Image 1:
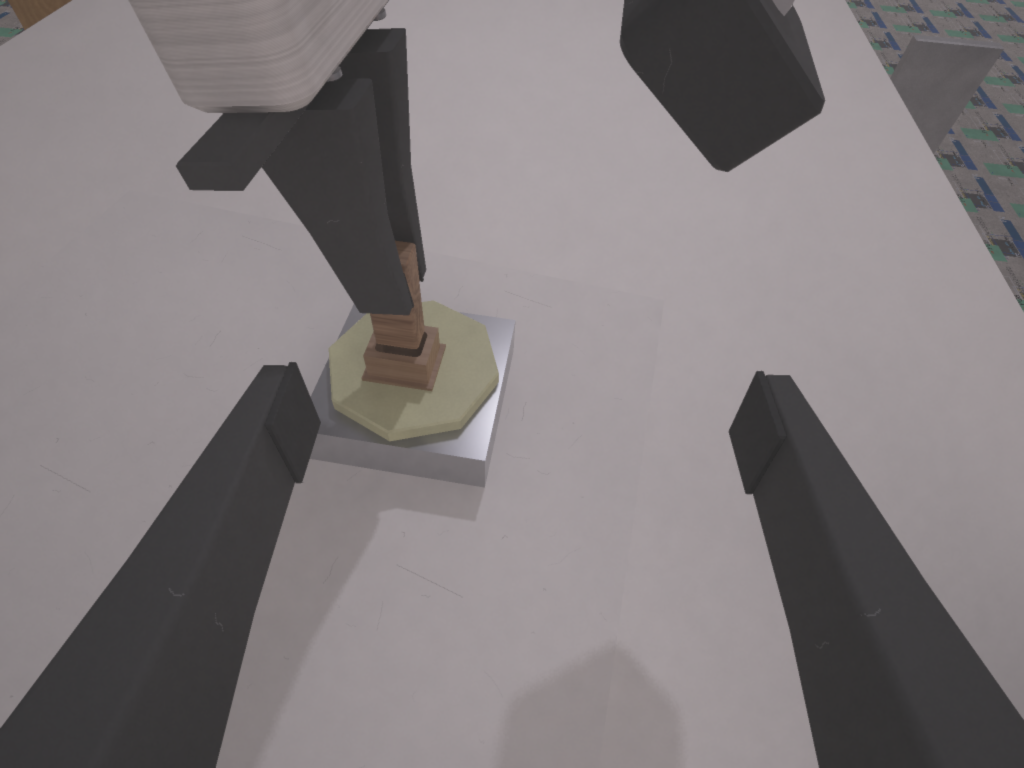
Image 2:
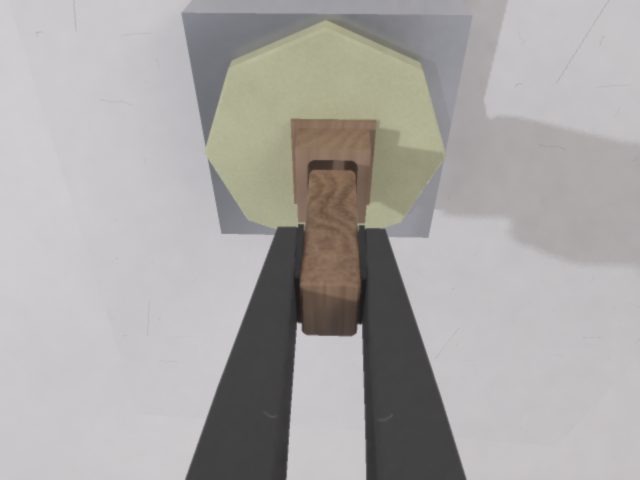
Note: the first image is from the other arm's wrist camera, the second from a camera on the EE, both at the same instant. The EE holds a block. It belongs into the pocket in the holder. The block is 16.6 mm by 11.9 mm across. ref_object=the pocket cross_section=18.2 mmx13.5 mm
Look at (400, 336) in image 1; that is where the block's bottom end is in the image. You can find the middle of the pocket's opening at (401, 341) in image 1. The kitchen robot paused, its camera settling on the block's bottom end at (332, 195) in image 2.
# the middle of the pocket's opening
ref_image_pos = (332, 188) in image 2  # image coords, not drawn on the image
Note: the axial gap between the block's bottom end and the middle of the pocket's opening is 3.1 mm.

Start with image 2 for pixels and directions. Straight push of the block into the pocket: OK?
Yes. It's lined up and straight, so push it straight in.
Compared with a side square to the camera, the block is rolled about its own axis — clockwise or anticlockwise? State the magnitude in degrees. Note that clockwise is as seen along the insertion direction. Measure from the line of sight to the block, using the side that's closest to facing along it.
0 degrees
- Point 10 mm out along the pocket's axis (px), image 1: (398, 323)
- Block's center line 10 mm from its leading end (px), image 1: (397, 317)
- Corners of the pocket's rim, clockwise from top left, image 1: (383, 325), (428, 332), (420, 357), (373, 351)
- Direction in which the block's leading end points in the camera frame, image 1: [-0.04, 0.61, 0.79]
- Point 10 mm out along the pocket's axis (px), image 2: (331, 210)
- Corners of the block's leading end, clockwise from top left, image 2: (311, 170), (353, 171), (350, 218), (312, 217)
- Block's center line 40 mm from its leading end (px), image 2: (329, 307)
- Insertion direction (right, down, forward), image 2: [0.03, -0.66, 0.75]
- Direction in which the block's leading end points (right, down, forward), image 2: [0.03, -0.65, 0.76]
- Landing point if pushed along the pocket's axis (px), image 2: (332, 188)
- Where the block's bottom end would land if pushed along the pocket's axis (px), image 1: (401, 341)
